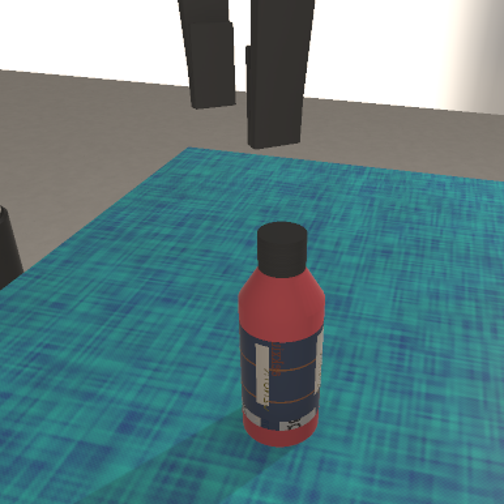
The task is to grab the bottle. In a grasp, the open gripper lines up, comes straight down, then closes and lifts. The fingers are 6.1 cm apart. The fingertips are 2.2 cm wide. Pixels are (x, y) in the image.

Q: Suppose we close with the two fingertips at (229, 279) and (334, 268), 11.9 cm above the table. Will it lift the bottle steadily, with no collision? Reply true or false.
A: true
